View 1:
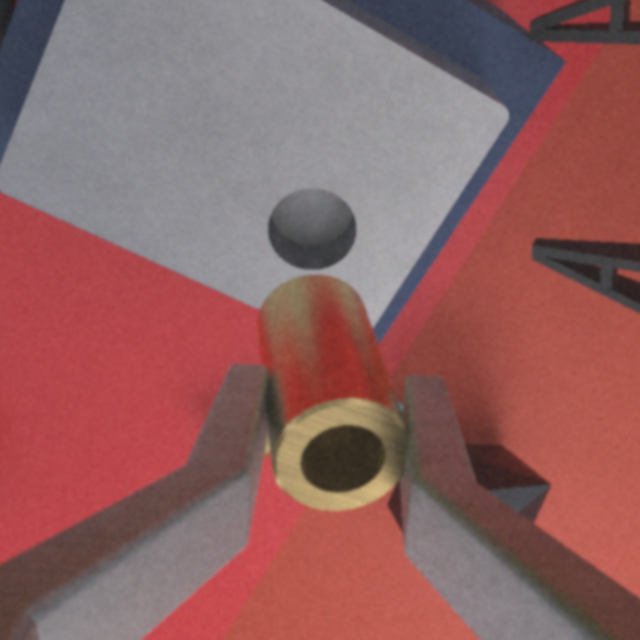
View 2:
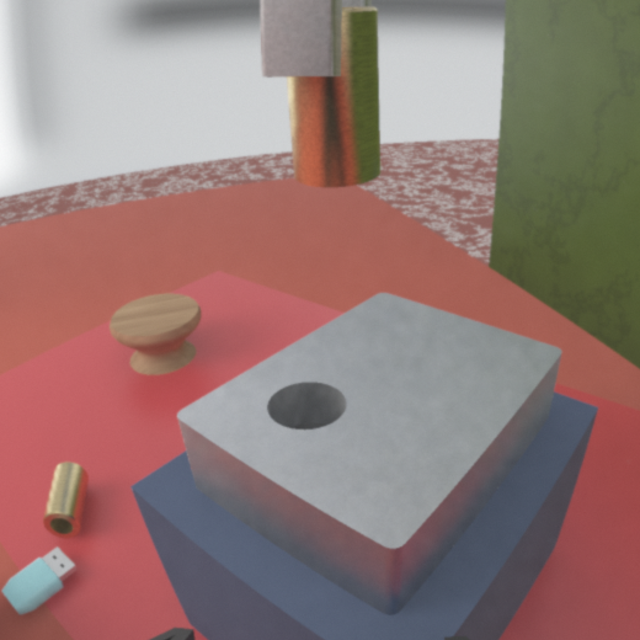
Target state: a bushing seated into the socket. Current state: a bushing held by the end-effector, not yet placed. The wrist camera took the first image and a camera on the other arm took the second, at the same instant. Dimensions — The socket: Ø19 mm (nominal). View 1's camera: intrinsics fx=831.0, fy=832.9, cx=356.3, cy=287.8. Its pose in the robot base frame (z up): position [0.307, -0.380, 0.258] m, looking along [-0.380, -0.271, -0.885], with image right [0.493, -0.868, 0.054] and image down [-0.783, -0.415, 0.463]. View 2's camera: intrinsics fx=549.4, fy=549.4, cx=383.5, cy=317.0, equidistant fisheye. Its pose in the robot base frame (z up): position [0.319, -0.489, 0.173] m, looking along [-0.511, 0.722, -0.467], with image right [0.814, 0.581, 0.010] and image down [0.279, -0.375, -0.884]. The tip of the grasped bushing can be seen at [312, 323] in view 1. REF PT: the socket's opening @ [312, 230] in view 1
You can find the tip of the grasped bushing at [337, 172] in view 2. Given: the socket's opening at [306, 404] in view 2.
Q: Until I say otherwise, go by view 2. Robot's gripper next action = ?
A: Swing the bushing's rear end 2° to the right and 6° further from the camera, pivoting on its tip. Shift the bushing 8.8 mm to the left and 1.9 mm further from the camera. Then guide it straight in.

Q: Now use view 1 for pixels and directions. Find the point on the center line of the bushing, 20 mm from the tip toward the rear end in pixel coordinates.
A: [330, 402]

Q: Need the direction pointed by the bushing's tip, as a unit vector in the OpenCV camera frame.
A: [-0.16, -0.47, 0.87]

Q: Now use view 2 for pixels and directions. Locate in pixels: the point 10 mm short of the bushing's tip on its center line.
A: [334, 122]

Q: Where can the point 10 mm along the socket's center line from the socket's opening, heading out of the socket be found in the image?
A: [303, 369]

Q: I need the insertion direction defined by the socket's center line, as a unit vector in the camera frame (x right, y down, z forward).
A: [-0.01, 0.88, 0.47]

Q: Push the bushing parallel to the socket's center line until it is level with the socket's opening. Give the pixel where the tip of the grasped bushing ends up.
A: [343, 407]

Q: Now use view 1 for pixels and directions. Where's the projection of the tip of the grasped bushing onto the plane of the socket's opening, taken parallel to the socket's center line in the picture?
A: [310, 190]
